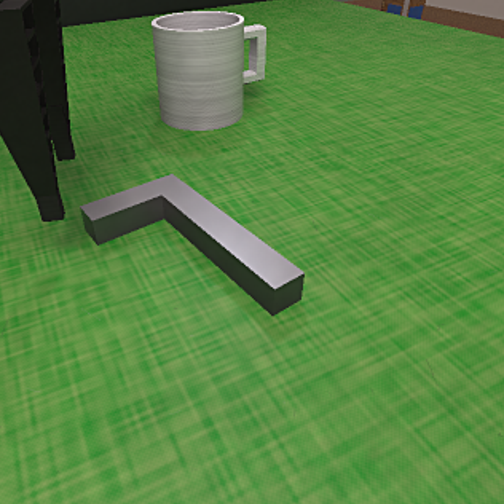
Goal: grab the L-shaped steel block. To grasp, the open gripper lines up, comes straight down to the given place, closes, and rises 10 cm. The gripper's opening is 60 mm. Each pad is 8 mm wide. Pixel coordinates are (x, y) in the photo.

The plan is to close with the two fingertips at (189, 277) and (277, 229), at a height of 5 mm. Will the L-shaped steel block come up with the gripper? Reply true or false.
true
